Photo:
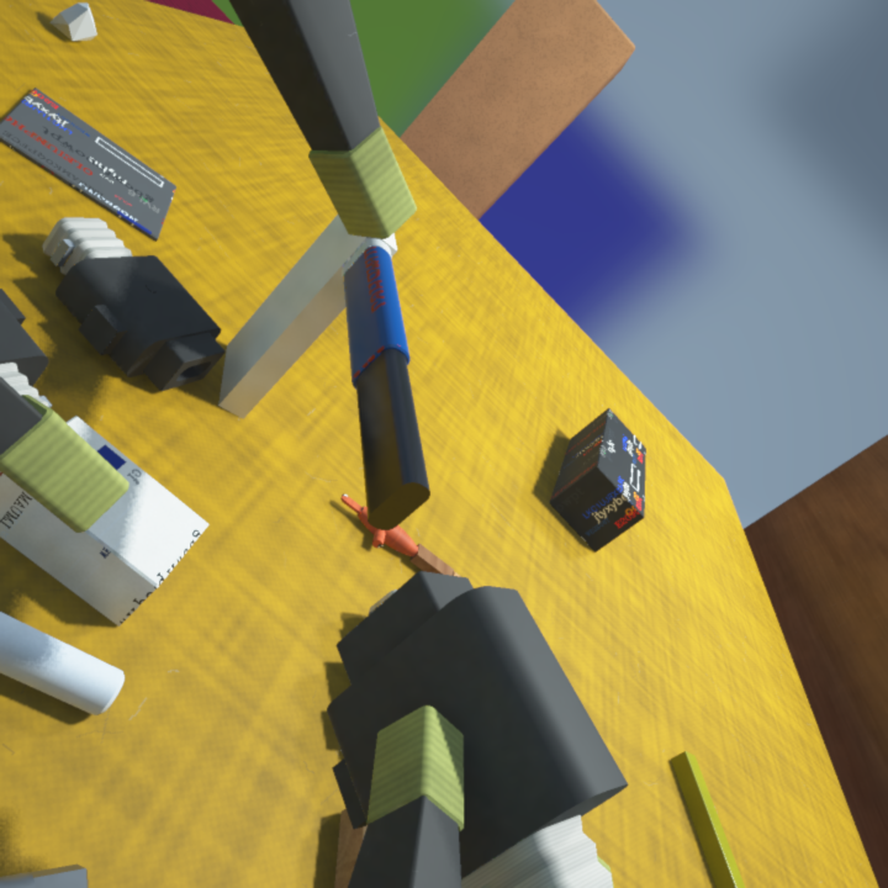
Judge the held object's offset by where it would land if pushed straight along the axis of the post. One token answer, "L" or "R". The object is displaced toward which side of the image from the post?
L
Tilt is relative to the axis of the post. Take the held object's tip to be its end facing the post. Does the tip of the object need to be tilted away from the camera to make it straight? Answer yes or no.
yes
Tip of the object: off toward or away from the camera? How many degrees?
Toward, 12°
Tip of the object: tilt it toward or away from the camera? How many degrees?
Away, 12°
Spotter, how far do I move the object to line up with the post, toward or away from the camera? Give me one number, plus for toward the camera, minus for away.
+2.3 mm
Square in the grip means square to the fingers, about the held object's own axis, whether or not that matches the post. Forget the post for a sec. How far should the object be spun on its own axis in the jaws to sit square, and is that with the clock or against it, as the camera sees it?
10 degrees with the clock
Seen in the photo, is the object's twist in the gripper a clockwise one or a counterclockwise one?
It's a counterclockwise twist.
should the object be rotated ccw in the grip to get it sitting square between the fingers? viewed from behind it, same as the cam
no
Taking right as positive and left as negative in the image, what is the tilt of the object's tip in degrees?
-16°
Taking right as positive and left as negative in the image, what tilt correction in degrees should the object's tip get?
16°
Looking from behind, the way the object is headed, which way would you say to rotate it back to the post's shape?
Counterclockwise.
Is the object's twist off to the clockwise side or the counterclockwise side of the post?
clockwise
